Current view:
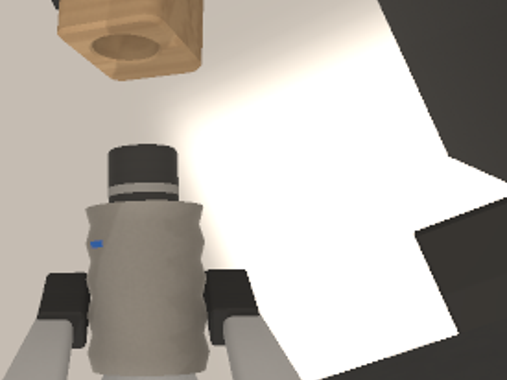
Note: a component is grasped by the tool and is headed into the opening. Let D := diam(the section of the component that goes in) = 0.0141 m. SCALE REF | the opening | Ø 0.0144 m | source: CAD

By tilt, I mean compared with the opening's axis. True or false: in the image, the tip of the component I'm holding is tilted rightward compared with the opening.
False
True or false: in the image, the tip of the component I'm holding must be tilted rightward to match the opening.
True
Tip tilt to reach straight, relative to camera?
3.7° away from the camera.
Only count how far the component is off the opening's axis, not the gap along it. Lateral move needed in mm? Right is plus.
-4.4 mm
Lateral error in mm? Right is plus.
4.4 mm
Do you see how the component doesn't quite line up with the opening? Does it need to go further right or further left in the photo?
It needs to go further left.
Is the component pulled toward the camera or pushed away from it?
pulled
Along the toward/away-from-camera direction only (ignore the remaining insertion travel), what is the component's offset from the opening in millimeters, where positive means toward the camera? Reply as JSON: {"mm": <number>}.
{"mm": 2.4}
